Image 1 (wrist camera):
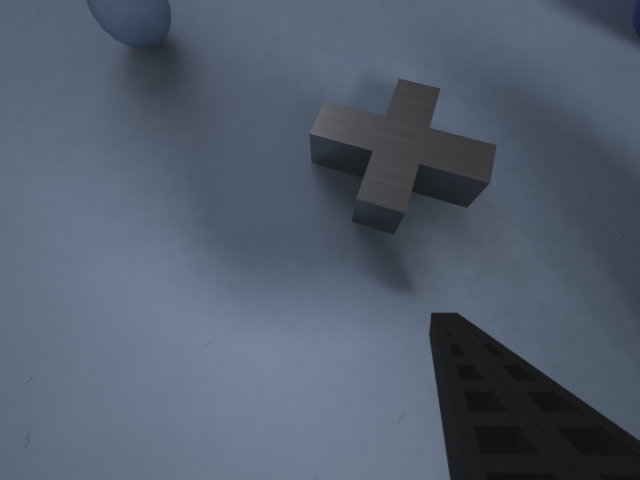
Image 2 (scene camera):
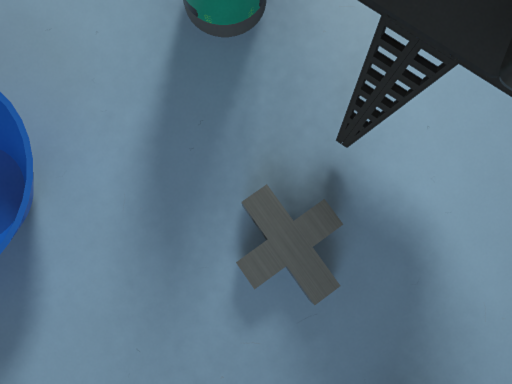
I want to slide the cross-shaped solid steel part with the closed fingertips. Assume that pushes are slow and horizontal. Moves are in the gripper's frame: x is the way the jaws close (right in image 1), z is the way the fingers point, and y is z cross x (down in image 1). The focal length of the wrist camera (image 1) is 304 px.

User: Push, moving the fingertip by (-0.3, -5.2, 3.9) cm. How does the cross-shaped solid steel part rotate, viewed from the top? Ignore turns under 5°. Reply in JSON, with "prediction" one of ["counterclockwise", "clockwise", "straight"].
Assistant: {"prediction": "straight"}
